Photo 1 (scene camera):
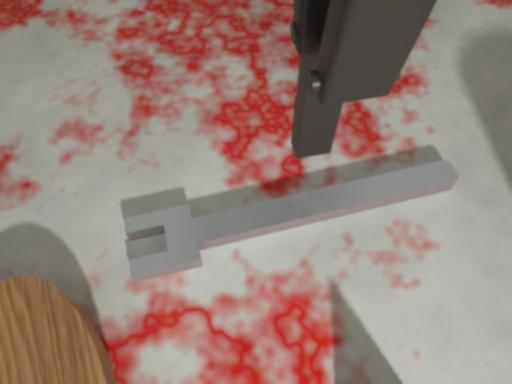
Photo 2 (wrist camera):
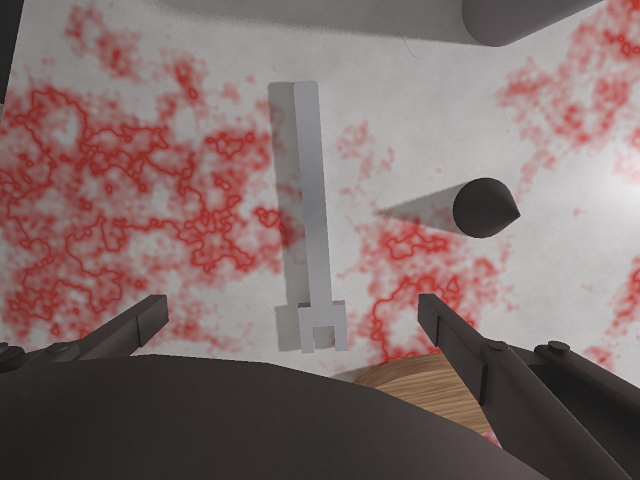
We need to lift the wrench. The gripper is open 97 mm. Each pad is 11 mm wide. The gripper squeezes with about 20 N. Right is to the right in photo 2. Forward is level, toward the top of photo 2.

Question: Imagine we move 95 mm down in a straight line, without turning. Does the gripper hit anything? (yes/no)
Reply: no
